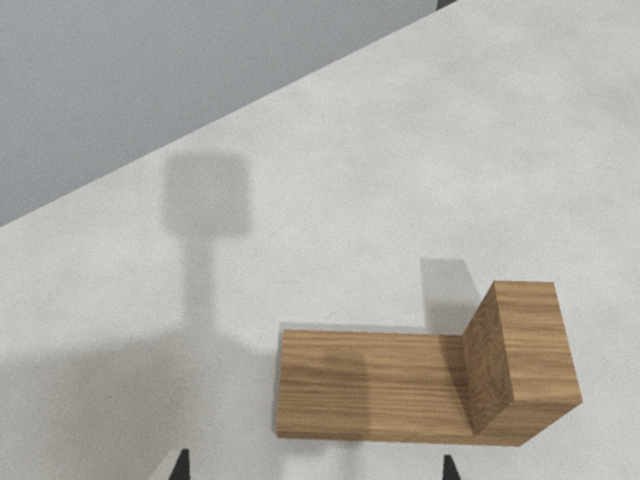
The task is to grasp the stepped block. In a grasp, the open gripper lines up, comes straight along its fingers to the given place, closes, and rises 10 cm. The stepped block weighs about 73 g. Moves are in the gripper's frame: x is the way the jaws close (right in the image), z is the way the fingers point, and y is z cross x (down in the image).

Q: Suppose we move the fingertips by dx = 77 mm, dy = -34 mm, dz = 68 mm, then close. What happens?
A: It's held firmly, and lifts cleanly.

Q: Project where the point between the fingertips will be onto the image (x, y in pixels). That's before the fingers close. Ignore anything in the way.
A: [521, 284]

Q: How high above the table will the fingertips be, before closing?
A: 66 mm

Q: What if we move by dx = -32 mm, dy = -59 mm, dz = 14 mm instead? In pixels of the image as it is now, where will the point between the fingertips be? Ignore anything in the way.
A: [202, 242]

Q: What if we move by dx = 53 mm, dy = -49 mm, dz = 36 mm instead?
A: [487, 264]

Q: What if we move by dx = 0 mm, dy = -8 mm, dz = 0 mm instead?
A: [316, 443]

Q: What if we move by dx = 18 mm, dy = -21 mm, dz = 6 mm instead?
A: [382, 388]

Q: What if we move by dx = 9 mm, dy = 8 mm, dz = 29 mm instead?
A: [345, 436]

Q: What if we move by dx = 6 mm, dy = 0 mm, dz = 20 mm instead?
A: [335, 428]

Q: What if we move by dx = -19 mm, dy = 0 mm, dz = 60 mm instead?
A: [269, 370]
